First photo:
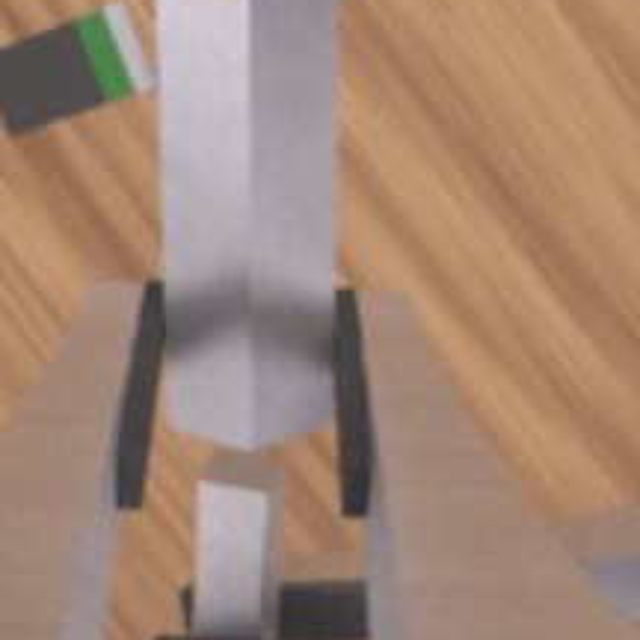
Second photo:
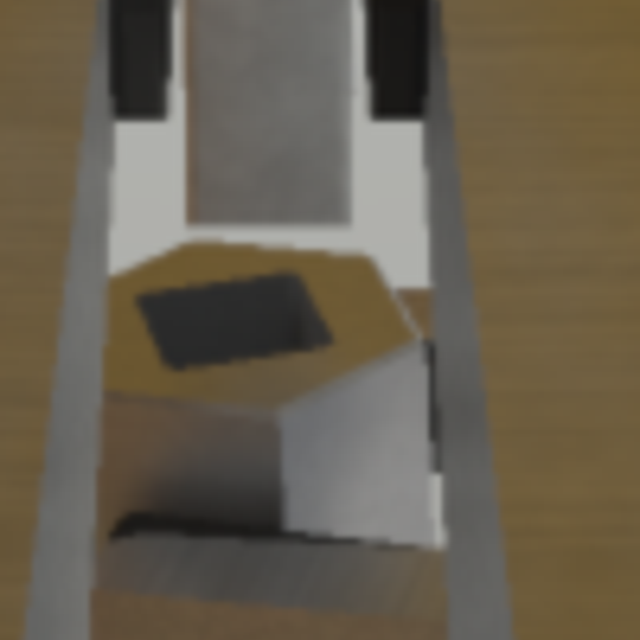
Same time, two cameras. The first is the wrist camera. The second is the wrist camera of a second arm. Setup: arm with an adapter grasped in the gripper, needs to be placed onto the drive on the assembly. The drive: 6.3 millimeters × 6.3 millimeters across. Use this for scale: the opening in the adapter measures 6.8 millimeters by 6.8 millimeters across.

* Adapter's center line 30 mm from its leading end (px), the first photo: (247,72)
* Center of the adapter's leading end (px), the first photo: (249,404)
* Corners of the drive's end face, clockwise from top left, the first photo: (216,444), (287,456), (268,493), (195,480)
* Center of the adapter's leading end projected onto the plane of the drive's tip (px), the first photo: (247,461)
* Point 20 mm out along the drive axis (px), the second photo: (268,622)
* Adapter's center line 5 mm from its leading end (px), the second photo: (240,427)
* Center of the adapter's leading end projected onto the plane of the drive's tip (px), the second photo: (233,193)
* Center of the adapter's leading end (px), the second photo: (233,320)
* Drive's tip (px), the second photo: (268,193)

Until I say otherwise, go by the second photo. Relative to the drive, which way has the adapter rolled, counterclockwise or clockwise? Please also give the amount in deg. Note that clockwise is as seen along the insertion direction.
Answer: Clockwise, 13°

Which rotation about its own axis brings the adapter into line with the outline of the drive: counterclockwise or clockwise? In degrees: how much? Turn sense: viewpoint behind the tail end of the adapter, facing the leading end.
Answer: Counterclockwise, 13°
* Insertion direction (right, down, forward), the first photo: [-0.03, 0.97, 0.24]

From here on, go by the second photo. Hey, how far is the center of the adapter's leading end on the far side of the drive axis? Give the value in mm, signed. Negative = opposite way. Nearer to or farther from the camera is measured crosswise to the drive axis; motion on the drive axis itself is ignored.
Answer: -0.1
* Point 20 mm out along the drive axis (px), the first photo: (250,256)
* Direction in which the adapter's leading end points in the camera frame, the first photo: [0.01, 0.96, 0.28]
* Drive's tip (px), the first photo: (242,468)
